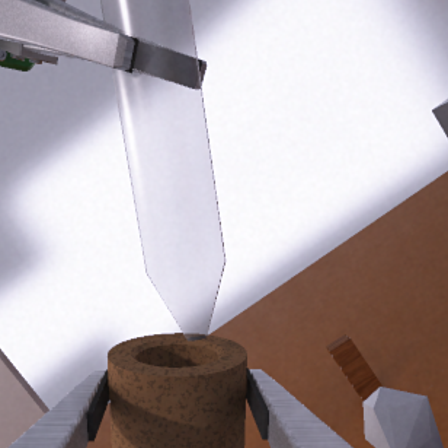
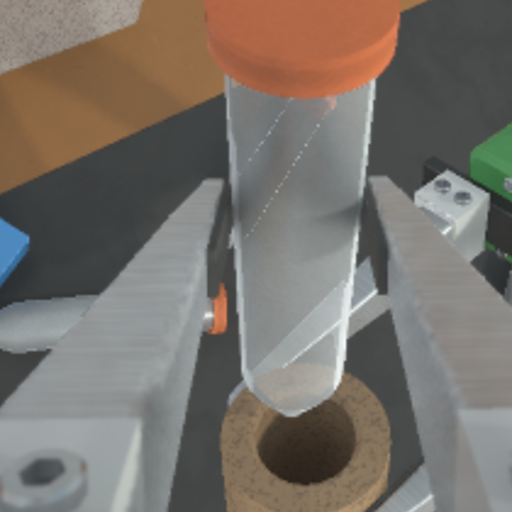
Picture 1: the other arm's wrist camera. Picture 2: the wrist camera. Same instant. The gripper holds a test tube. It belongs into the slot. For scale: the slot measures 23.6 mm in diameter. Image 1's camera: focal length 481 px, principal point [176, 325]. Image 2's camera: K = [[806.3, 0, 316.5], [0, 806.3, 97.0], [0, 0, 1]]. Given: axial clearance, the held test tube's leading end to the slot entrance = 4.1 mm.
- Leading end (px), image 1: [196, 338]
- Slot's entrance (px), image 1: [177, 351]
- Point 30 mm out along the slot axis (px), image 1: [176, 245]
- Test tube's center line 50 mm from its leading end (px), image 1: [168, 154]
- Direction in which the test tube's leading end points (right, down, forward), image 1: [0.16, 0.97, 0.16]
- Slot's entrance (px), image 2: [305, 433]
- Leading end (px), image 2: [291, 405]
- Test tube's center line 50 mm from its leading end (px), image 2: [294, 281]
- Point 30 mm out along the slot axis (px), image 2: [305, 346]
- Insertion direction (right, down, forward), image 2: [0.00, 0.84, 0.54]
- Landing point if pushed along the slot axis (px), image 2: [291, 416]
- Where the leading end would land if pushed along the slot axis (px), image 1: [196, 352]
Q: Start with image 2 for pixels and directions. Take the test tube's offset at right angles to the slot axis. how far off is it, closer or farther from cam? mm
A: farther, 4.6 mm
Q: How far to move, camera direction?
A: 4.6 mm toward the camera.
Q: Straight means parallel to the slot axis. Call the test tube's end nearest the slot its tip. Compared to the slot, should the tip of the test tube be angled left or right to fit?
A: Right.
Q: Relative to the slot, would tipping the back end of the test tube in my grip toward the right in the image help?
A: No
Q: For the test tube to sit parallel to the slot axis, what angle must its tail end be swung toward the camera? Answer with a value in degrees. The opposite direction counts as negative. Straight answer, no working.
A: -9.8
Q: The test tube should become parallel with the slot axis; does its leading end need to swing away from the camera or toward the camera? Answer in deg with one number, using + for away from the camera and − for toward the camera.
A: -9.8
